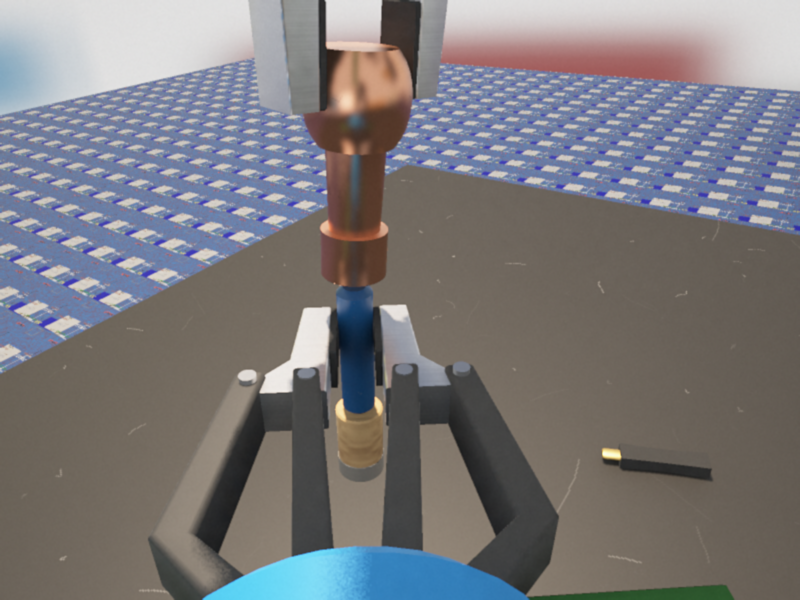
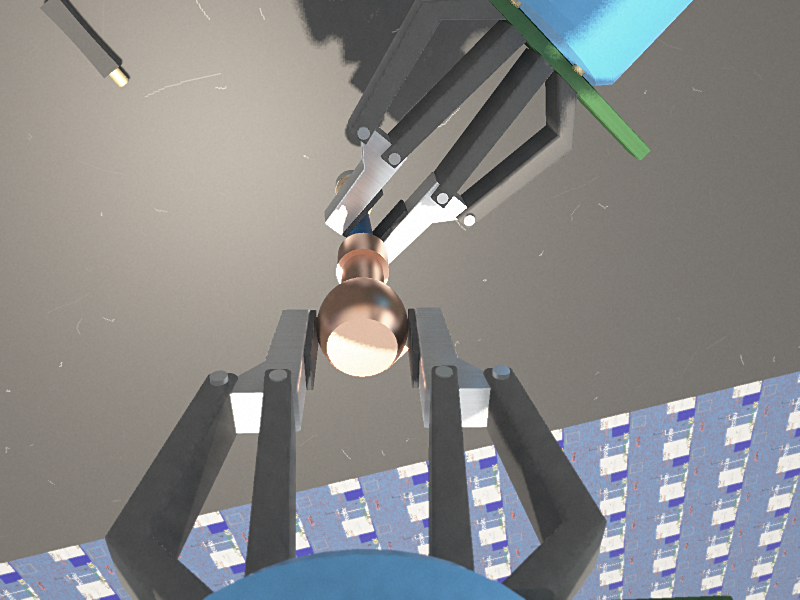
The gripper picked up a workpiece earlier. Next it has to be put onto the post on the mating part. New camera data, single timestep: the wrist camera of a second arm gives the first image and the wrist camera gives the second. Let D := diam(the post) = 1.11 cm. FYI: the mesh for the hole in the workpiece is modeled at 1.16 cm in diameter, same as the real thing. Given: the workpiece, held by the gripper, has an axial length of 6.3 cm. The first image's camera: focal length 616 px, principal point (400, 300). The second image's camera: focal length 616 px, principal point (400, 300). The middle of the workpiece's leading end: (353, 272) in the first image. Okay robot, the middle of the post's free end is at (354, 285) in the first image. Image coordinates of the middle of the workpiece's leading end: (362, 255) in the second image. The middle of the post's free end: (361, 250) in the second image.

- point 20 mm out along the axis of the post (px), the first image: (351, 224)
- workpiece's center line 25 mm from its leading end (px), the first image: (355, 191)
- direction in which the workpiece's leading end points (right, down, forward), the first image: [-0.05, 0.88, 0.47]
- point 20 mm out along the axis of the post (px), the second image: (365, 274)
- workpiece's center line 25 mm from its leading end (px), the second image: (362, 286)
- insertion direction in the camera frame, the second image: [-0.12, -0.50, 0.86]
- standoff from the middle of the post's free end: 4.5 mm
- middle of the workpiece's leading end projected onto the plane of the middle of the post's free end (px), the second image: (362, 250)
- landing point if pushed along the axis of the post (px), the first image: (354, 286)
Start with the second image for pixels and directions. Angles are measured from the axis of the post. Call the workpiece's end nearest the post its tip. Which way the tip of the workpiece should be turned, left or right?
It should be turned to the left.
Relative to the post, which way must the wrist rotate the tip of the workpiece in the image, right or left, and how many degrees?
Left, 4.1 degrees
